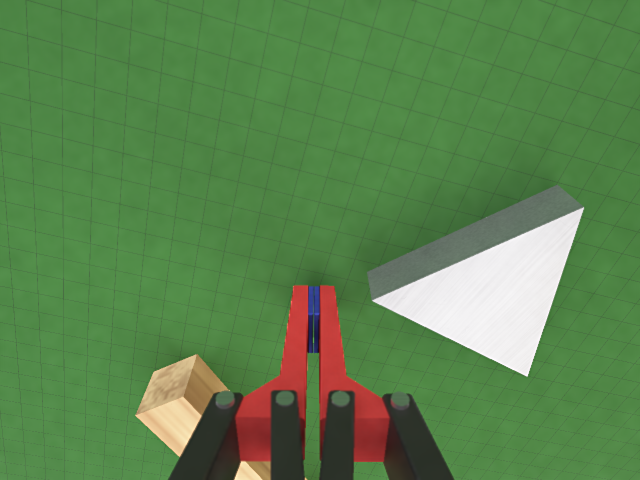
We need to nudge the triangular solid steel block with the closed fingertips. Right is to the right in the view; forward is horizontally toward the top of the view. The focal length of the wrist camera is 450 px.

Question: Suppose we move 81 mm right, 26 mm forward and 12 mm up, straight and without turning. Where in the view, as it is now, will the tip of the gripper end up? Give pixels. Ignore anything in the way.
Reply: [571, 263]

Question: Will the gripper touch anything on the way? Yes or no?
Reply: Yes

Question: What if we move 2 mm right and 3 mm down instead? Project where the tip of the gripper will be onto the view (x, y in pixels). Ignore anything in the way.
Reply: [320, 300]

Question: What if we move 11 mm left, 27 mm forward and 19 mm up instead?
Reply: [276, 272]

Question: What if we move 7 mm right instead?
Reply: [332, 305]
